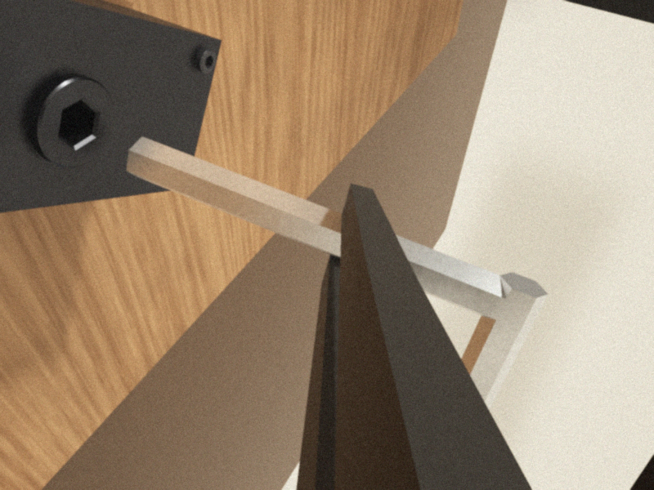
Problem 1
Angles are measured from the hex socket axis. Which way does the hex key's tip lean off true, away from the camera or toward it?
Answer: Toward
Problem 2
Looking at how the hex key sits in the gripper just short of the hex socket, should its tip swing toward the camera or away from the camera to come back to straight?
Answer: Its tip should swing 8° away from the camera.
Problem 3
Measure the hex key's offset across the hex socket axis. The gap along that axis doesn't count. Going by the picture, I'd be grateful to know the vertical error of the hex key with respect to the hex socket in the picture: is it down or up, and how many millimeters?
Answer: Down, 1.0 mm
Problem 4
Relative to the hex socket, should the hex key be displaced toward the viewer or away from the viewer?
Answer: Toward the viewer
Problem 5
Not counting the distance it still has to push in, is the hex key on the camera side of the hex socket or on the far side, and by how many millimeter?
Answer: On the far side, 9.9 mm.
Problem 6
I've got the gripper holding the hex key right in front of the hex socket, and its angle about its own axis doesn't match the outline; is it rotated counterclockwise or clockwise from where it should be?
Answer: It's rotated 6° counterclockwise from where it should be.
